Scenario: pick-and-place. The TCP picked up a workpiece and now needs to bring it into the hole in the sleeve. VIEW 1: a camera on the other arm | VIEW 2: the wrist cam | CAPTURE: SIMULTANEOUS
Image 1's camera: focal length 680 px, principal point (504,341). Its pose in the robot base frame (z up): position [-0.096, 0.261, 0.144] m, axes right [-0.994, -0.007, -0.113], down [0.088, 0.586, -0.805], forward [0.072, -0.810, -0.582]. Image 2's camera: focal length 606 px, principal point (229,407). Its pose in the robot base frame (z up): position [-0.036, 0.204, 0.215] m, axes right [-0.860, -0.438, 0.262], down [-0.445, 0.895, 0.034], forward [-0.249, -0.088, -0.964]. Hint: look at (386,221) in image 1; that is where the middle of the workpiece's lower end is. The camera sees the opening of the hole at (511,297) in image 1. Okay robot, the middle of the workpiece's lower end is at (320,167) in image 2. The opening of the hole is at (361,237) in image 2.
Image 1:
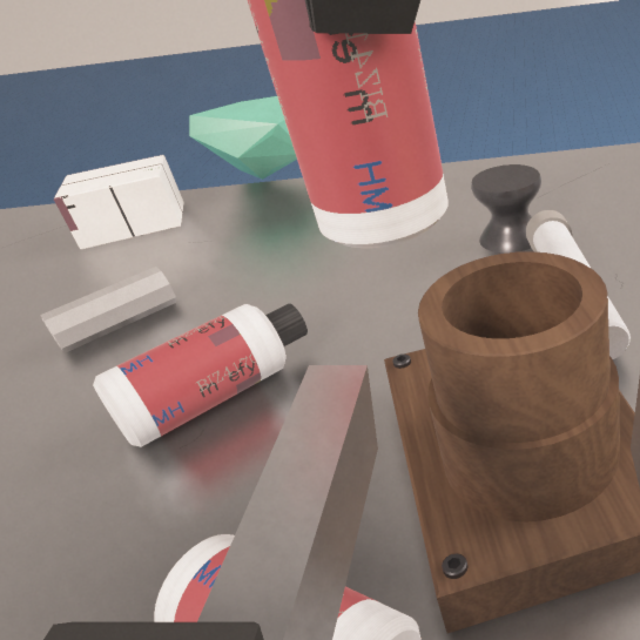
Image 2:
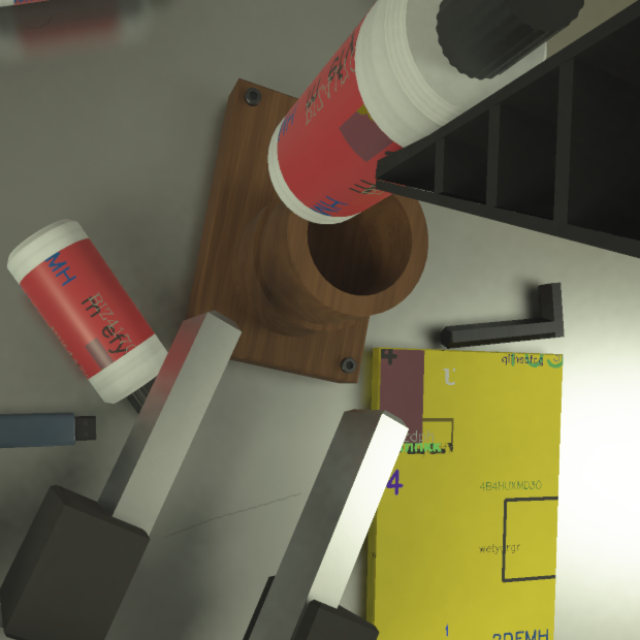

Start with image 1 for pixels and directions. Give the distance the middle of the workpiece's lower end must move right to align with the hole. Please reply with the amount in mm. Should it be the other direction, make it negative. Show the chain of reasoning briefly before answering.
Leading end at (386,221), hole at (511,297)
Gap along the axis ≈ 22.0 mm
Pushed straight in, it lands at (407,310)
Its miss has a component of 105.2 px left
Scale that way ≈ 4.5 px/mm
Offset = 105.2 / 4.5 = 23.4 mm
Answer: 23.4

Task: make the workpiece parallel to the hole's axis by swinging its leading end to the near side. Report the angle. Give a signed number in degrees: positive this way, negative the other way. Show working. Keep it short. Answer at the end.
If it were straight, the workpiece would be seen about 66° from end-on
It's seen about 65° from end-on
Its rear end leans 66 - 65 = 1° to the near side, so its leading end points to the far side
Answer: 1
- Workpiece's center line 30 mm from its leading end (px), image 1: (348,68)
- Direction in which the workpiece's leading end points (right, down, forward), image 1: [0.12, 0.80, 0.59]
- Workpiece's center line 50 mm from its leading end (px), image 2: (454,51)
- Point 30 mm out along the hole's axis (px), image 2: (424,205)
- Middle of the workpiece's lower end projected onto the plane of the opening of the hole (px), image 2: (286,196)

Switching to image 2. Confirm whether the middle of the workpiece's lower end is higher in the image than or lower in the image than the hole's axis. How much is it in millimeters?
Higher, 9.2 mm

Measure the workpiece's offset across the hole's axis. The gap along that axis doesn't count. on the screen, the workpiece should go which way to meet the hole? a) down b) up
a
